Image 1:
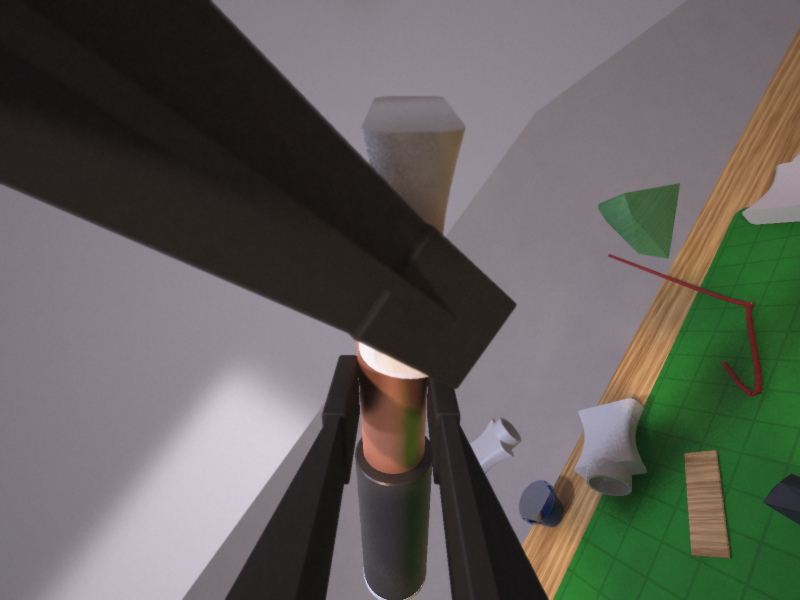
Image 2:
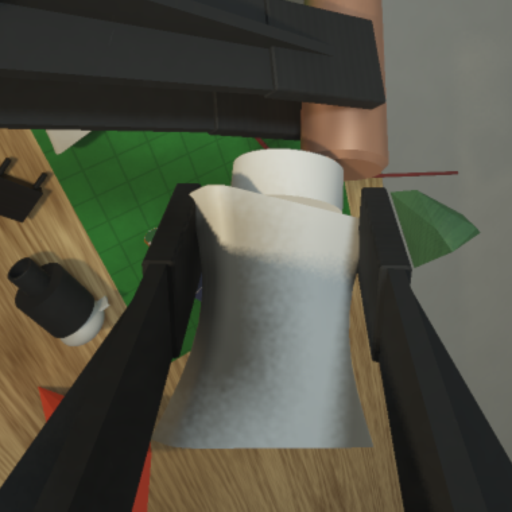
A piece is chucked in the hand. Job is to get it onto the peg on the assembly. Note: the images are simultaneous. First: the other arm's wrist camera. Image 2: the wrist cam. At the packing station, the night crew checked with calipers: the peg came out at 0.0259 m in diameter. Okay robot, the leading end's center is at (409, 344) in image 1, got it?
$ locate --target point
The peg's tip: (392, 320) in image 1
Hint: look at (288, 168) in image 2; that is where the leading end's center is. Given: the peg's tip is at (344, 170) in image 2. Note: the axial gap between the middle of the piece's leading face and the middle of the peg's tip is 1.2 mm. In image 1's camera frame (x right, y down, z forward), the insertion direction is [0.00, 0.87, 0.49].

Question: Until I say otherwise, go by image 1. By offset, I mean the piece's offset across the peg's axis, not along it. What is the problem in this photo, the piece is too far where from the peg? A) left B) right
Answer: B
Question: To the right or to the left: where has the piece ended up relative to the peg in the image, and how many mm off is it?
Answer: To the right, 5.6 mm
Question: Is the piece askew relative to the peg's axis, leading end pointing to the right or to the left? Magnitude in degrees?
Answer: 0°
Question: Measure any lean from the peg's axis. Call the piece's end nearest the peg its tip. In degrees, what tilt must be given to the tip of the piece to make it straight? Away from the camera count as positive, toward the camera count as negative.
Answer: -3°
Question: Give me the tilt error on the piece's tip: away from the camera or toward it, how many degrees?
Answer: Away from the camera, 3°
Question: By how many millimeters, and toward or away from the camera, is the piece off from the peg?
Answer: 15.7 mm toward the camera.
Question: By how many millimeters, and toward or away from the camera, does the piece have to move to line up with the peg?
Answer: 15.7 mm away from the camera.
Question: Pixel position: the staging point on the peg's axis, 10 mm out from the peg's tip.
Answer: (392, 295)
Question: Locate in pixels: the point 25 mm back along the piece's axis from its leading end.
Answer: (410, 274)
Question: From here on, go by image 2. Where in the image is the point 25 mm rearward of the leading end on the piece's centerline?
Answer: (281, 258)
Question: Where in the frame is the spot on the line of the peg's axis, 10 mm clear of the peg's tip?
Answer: (344, 204)
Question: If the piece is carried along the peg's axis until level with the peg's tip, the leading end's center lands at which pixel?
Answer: (288, 164)
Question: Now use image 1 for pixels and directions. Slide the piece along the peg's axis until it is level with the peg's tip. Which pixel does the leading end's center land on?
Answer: (409, 347)
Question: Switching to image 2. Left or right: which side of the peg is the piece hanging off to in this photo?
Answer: left
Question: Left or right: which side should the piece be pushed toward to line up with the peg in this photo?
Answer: right
